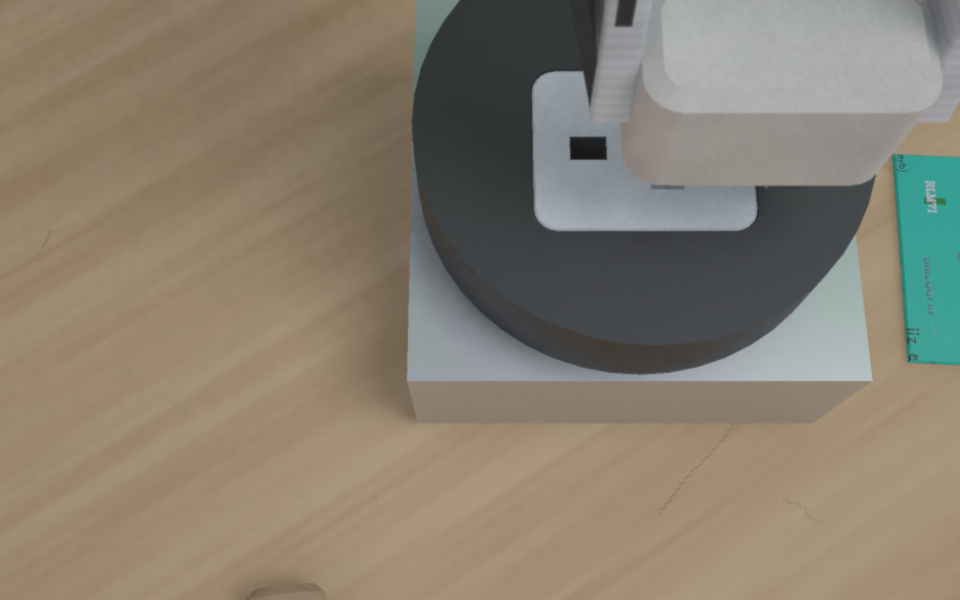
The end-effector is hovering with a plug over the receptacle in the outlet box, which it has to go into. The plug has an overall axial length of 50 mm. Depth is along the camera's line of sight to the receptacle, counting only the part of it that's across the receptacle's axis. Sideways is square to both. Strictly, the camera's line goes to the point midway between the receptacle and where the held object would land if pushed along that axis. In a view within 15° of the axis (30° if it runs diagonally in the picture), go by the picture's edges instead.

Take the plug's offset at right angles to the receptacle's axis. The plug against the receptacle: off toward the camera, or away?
toward the camera
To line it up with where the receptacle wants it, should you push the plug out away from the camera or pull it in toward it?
Push out
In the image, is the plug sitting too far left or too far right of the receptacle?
Right
